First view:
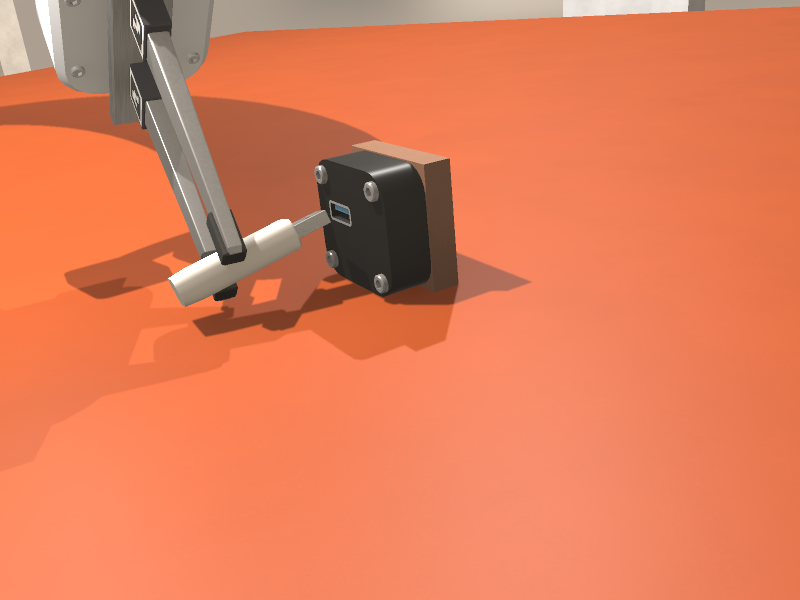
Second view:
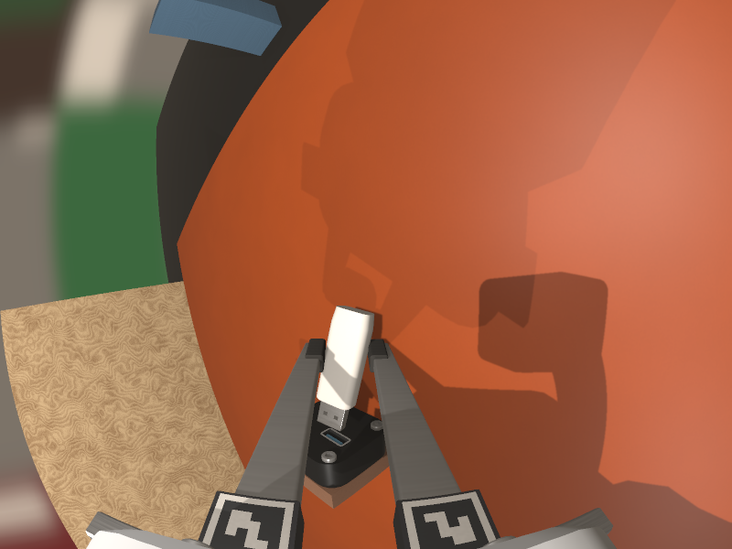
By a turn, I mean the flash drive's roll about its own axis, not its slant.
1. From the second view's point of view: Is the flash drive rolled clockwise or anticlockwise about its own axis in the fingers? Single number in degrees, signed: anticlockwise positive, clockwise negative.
-27

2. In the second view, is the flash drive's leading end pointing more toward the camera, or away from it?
Away

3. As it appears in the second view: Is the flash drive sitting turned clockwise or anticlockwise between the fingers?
Clockwise

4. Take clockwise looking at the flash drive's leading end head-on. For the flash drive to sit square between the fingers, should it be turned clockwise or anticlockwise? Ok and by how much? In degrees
27° clockwise
